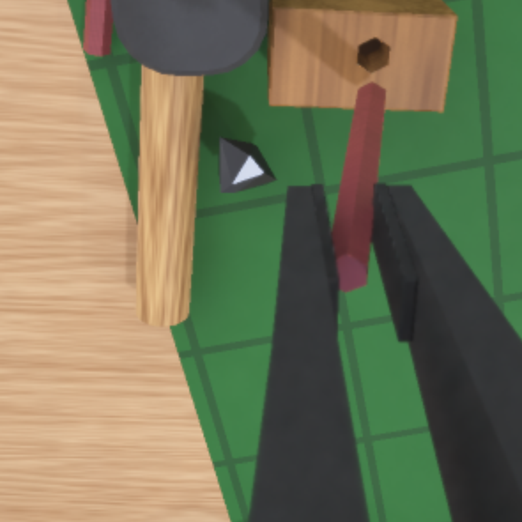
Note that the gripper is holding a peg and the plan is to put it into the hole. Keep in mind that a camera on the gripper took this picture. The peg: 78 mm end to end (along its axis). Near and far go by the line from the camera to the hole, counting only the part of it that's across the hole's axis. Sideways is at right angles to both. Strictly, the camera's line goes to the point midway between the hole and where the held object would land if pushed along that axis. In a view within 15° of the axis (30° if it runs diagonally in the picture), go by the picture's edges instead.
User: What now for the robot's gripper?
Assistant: Tilt the peg's tail end 11° right, pivoting on its tip. Twist it 3° clockwise, as seen from its tail end. Move the peg 5 mm right and 7 mm closer to the camera. Then push it straight in.
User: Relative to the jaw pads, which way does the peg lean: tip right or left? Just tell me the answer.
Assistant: Right
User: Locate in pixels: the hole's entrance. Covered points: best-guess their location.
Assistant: [373, 55]
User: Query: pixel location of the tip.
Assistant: [371, 96]
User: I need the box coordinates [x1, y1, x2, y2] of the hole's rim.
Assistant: [357, 38, 390, 72]
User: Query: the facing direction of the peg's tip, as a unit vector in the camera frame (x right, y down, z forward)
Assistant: [0.14, -0.50, 0.85]
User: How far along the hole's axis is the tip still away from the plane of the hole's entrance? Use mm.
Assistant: 9 mm
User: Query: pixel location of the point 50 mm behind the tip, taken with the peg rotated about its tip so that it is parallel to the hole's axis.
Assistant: [404, 178]
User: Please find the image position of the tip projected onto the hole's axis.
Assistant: [378, 64]
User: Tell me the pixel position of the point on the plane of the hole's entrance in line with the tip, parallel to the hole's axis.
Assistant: [367, 85]
